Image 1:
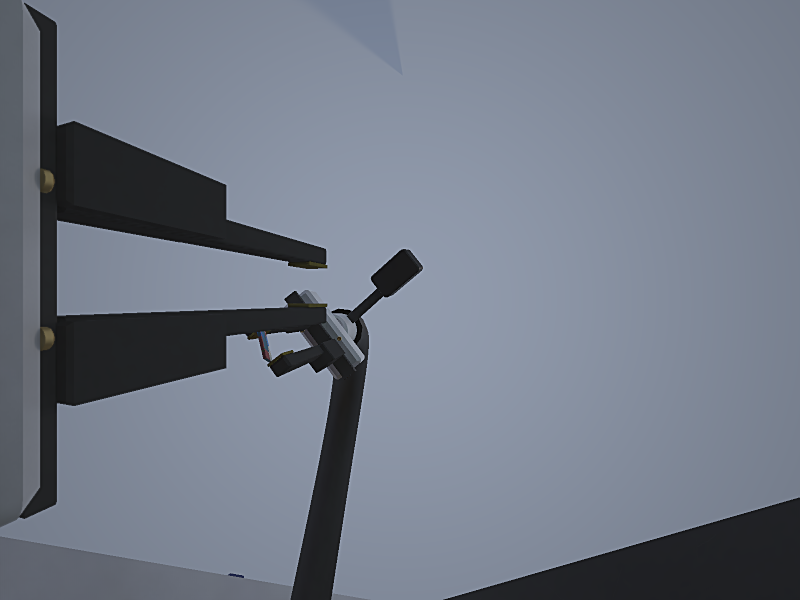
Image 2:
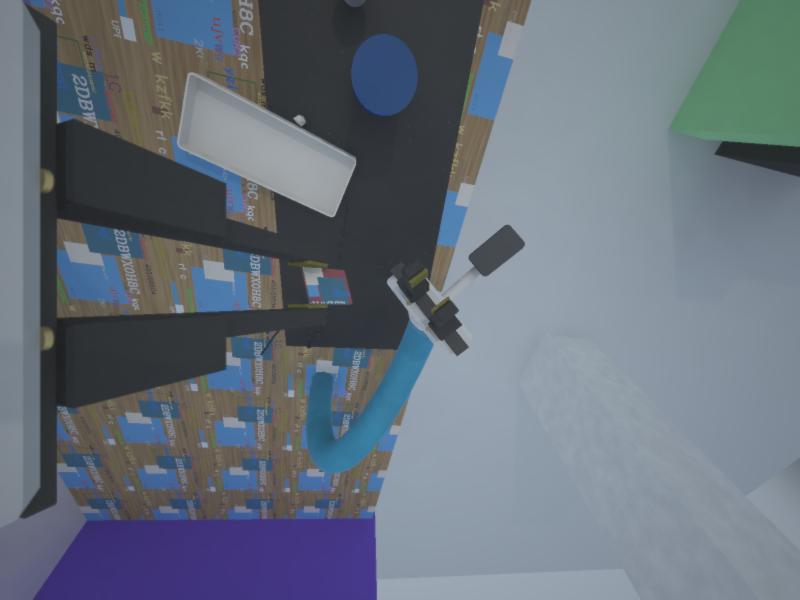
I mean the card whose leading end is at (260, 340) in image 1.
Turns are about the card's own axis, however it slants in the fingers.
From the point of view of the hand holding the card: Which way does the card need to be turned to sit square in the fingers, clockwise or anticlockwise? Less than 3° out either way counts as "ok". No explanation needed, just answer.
Clockwise
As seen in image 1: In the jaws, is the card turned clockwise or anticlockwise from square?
Clockwise
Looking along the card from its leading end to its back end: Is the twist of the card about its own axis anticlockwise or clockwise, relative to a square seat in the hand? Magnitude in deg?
Clockwise, 21°
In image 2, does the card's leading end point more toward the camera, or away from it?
Away
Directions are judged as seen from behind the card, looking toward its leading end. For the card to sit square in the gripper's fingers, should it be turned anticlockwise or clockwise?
Clockwise
